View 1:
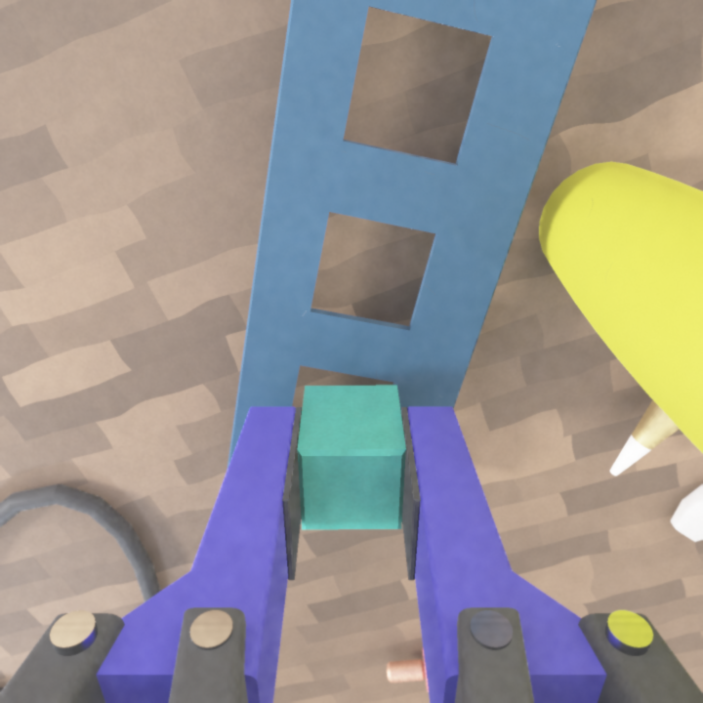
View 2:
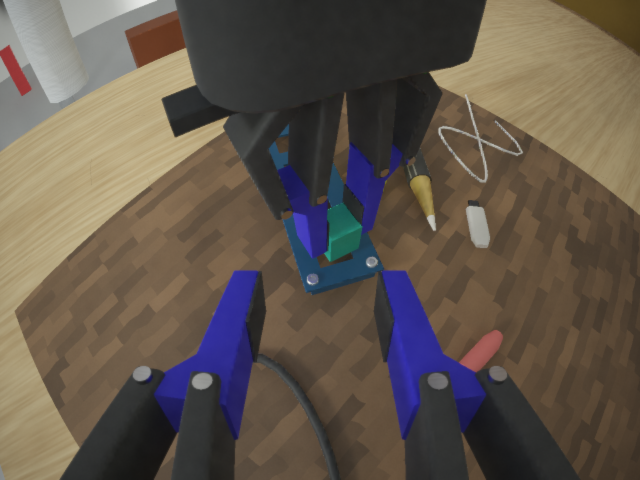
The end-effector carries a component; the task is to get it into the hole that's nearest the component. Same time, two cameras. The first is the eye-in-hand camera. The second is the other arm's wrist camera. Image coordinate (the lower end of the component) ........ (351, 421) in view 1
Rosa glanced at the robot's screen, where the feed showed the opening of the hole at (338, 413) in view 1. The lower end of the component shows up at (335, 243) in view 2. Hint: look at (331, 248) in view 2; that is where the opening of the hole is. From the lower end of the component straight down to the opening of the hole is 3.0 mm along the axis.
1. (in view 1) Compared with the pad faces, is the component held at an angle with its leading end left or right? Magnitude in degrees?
0°
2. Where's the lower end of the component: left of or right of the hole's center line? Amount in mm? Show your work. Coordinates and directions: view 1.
Leading end at (351, 421), hole at (338, 413)
Gap along the axis ≈ 3.0 mm
Pushed straight in, it lands at (351, 412)
Its miss has a component of 12.4 px right
Scale that way ≈ 4.77 px/mm
Offset = 12.4 / 4.77 = 2.6 mm
So: right, 2.6 mm
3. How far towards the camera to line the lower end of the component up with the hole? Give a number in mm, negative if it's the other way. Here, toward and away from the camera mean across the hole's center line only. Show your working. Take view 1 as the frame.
View 1: leading end at (351, 421), hole at (338, 413)
View 2: leading end at (335, 243), hole at (331, 248)
Let g be the gap along the axis, d the offset away from view 1's camera, and s the offset to the right in view 1
s ≈ 2.6 mm
In view 1 it looks 1.5 mm out along the axis: 0.57 g + 0.82 d - 0.02 s = 1.5
In view 2 it looks 2.9 mm out along the axis: 0.52 g - 0.72 d + 0.45 s = 2.9
Solving: g = 3.0 mm, d = -0.2 mm
So: -0.2
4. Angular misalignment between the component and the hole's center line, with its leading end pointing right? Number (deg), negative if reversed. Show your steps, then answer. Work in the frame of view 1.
Leading end at (351, 421)
20 mm back along its center line: (351, 487)
If it were straight, that would be at (350, 487)
The difference has a component of 0.9 px right
At about 5.7 px/mm, that's 0.9 / 5.7 = 0.2 mm
Its back end leans asin(0.2 / 20) = 1° that way, so its leading end points left
So: -1
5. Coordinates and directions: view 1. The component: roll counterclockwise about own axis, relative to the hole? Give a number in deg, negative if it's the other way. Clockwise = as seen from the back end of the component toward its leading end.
12
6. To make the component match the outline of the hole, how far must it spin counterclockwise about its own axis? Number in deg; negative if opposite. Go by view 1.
-12
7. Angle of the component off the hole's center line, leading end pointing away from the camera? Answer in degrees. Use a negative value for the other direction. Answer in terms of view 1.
0
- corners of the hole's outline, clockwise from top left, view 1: (299, 365), (395, 382), (373, 457), (285, 442)
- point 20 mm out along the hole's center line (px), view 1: (336, 477)
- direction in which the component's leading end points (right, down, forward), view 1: [-0.01, -0.48, 0.88]
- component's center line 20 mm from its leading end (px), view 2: (337, 222)
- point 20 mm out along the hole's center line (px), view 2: (332, 228)
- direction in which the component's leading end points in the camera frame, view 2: [0.00, 0.55, 0.84]
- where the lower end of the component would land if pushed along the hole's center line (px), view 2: (335, 246)
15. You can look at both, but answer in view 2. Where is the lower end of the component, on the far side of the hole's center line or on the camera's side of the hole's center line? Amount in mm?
far side, 1.6 mm
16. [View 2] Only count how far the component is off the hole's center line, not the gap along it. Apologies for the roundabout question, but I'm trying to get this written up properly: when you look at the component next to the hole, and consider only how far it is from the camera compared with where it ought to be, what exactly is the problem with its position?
It's too far from the camera
